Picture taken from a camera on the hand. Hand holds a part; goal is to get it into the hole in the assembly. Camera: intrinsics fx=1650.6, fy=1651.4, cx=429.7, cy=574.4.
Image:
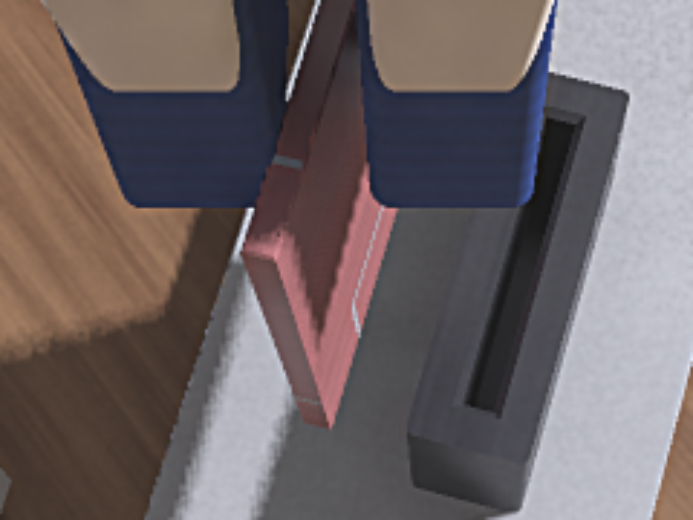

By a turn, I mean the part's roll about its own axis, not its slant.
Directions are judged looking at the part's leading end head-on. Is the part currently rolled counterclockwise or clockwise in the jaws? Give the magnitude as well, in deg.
Counterclockwise, 15°
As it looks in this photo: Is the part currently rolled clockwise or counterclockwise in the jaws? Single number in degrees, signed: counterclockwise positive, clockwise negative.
-15
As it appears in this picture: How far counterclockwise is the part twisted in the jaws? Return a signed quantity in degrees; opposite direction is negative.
-15
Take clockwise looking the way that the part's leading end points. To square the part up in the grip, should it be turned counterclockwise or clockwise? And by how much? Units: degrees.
Counterclockwise, 15°
